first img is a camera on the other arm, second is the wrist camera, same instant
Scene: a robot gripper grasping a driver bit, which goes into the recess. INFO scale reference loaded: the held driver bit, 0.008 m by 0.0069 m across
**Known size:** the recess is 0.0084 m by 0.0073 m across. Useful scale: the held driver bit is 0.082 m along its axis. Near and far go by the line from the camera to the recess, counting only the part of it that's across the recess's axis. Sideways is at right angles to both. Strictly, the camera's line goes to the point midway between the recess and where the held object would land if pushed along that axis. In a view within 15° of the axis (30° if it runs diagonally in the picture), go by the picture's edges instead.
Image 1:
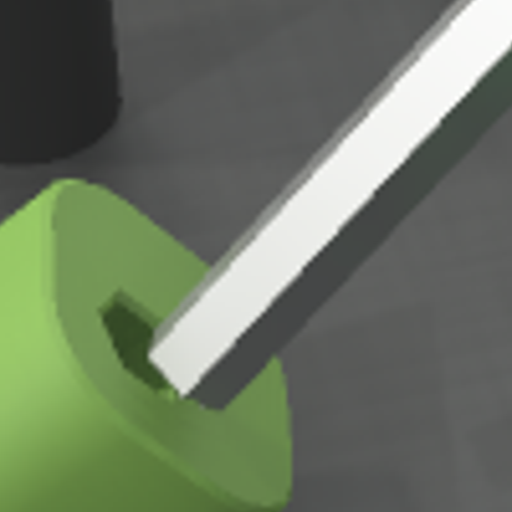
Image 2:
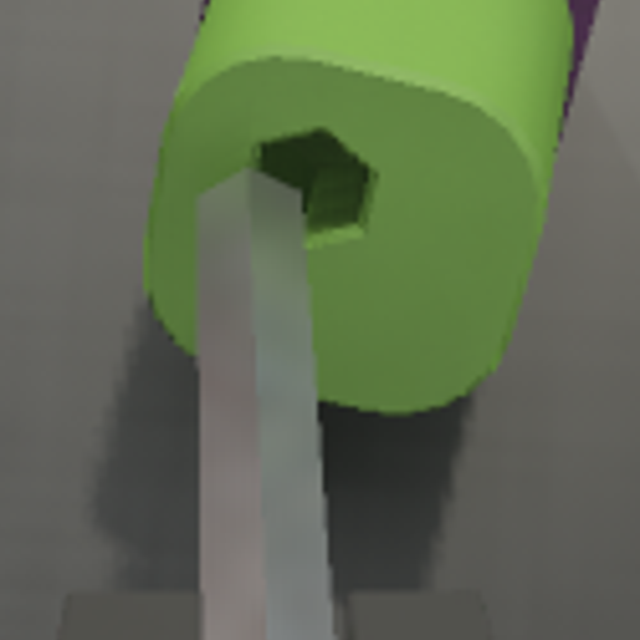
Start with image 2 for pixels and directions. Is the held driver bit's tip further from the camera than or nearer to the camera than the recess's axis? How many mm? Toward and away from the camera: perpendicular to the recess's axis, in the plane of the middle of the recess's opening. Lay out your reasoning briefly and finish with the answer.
Image 2: tip at (250, 218), recess at (309, 189)
Image 1: tip at (184, 376), recess at (144, 344)
Let g be the gap along the axis, d the offset away from image 2's camera, and s the offset to the right in image 2
s ≈ -3.2 mm
In image 2 it looks 2.9 mm out along the axis: 0.53 g + 0.85 d + 0.01 s = 2.9
In image 1 it looks 0.9 mm out along the axis: 0.88 g + 0.24 d + 0.4 s = 0.9
Solving: g = 1.9 mm, d = 2.3 mm
Answer: 2.3 mm further
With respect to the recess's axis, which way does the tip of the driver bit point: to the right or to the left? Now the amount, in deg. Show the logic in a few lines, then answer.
Tip at (250, 218)
30 mm back along its center line: (260, 460)
If it were straight, that would be at (168, 487)
The difference has a component of 80.7 px to the right
At about 17.16 px/mm, that's 80.7 / 17.16 = 4.7 mm
Its back end leans asin(4.7 / 30) = 9° that way, so its tip points to the left
Answer: 9 degrees left
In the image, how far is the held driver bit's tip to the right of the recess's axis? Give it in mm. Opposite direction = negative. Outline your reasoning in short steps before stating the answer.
Tip at (250, 218), recess at (309, 189)
Gap along the axis ≈ 1.9 mm
Pushed straight in, it lands at (255, 203)
Its miss has a component of 48.0 px to the left
Scale that way ≈ 15.11 px/mm
Offset = 48.0 / 15.11 = 3.2 mm
Answer: -3.2
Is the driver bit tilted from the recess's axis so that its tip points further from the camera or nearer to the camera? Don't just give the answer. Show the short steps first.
If it were straight, the driver bit would be seen about 33° from end-on
It's seen about 27° from end-on
Its back end leans 33 - 27 = 6° nearer to the camera, so its tip points further from the camera
Answer: Further
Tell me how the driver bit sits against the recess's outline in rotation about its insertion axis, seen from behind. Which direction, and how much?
Counterclockwise, 13 degrees
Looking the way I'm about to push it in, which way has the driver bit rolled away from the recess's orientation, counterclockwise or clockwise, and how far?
Counterclockwise, 13°.
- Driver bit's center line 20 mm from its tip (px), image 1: (358, 188)
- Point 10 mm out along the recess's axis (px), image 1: (241, 273)
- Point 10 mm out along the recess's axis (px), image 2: (286, 271)
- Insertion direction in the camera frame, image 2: [0.15, -0.69, 0.71]
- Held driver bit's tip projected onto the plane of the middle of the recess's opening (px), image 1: (165, 389)
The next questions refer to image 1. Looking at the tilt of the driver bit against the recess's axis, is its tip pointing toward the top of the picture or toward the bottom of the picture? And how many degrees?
10 degrees down
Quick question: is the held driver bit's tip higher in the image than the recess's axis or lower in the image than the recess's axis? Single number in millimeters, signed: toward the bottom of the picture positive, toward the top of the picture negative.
3.6
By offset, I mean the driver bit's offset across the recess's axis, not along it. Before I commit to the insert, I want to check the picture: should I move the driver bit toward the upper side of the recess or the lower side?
Move it toward the upper side in the picture.
